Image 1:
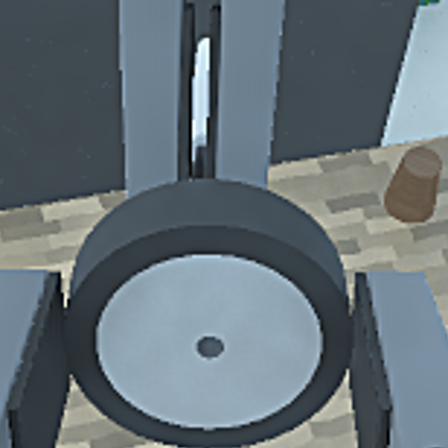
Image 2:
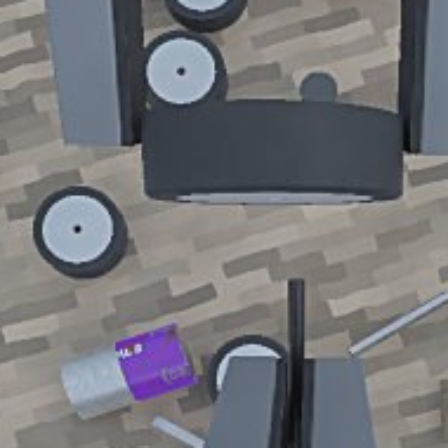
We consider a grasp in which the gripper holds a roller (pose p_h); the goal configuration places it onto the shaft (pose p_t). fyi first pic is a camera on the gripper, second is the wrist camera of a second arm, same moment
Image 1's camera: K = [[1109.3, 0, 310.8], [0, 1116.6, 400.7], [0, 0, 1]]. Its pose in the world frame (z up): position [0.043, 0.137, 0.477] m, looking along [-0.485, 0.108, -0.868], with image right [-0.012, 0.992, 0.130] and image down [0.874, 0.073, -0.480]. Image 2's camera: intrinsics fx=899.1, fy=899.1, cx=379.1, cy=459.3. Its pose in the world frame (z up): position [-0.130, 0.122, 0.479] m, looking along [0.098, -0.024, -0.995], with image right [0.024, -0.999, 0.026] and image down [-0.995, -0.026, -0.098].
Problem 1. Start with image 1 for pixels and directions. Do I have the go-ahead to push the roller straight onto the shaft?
Not yet. Swing the roller's tail end 2° left and 9° towards the camera, pivoting on its leading end. Move the roller 4 mm left and 3 mm away from the camera. Then push it straight on.
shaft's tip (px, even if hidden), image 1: [192, 270]
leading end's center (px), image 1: [210, 296]
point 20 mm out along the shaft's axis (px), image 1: [187, 324]
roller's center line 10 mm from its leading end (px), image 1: [210, 333]
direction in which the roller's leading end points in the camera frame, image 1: [-0.07, -0.68, 0.73]
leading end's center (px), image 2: [275, 198]
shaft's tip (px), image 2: [296, 279]
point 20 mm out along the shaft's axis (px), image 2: [296, 172]
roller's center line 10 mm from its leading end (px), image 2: [274, 141]
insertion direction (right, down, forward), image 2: [-0.03, 0.93, 0.37]
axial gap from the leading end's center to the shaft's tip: 16 mm
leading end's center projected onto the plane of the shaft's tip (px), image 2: [276, 282]
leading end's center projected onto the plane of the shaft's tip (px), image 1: [212, 256]
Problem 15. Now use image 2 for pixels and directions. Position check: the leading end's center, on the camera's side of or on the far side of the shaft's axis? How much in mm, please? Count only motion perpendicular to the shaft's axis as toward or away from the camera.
camera's side, 3 mm
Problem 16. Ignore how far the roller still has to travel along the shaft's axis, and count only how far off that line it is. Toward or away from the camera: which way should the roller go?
Away from the camera
